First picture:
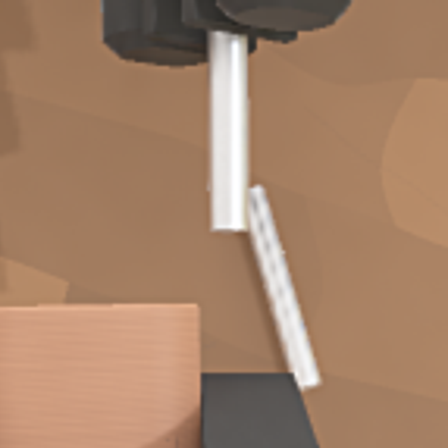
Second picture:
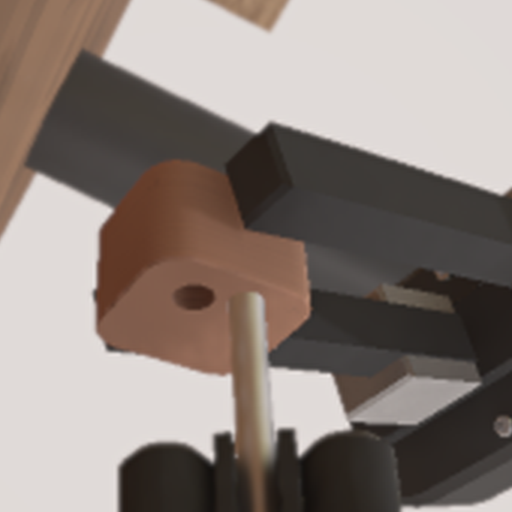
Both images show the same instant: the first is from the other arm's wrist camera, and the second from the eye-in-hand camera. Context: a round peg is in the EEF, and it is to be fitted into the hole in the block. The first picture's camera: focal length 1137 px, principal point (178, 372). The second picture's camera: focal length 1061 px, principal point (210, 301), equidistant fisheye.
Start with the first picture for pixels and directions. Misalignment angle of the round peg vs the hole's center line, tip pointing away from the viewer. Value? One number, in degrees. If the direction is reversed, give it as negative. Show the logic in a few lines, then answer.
Tip at (229, 230)
20 mm back along its center line: (228, 71)
If it were straight, that would be at (225, 70)
The difference has a component of 0.5 px away from the viewer
At about 1.87 px/mm, that's 0.5 / 1.87 = 0.3 mm
Its back end leans asin(0.3 / 20) = 1° that way, so its tip points toward the viewer
Answer: -1
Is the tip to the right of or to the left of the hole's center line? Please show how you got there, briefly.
Tip at (229, 230), hole at (122, 308)
Gap along the axis ≈ 9.5 mm
Pushed straight in, it lands at (230, 306)
Its miss has a component of 108.3 px to the right
Scale that way ≈ 7.95 px/mm
Offset = 108.3 / 7.95 = 13.6 mm
Answer: Right
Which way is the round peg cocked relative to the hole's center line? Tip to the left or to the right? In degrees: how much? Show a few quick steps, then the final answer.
Tip at (229, 230)
20 mm back along its center line: (228, 71)
If it were straight, that would be at (225, 70)
The difference has a component of 2.7 px to the right
At about 7.96 px/mm, that's 2.7 / 7.96 = 0.3 mm
Its back end leans asin(0.3 / 20) = 1° that way, so its tip points to the left
Answer: Left, 1°
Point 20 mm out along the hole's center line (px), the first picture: (118, 147)
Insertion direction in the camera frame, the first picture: [0.02, 1.00, 0.03]
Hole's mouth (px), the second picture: (193, 297)
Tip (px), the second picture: (245, 302)
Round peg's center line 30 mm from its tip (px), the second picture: (258, 501)
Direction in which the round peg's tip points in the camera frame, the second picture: [-0.03, -0.80, 0.60]
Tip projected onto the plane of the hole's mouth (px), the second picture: (242, 248)
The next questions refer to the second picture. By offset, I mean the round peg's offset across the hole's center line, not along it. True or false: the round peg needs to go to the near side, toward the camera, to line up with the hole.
False
